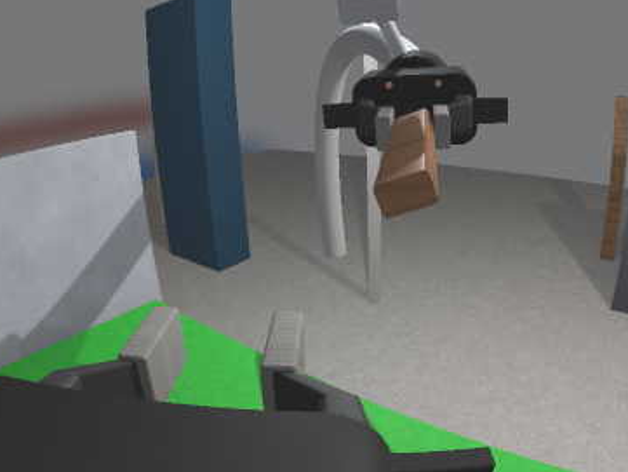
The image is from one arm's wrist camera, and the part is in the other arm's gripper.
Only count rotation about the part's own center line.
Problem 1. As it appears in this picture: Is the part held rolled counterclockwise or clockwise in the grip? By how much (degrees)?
Counterclockwise, 17 deg
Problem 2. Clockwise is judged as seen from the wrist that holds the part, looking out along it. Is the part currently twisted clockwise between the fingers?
Yes
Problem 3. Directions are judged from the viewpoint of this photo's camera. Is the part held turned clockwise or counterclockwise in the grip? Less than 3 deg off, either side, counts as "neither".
Counterclockwise
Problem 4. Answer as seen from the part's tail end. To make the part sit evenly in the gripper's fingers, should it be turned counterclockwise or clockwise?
Counterclockwise
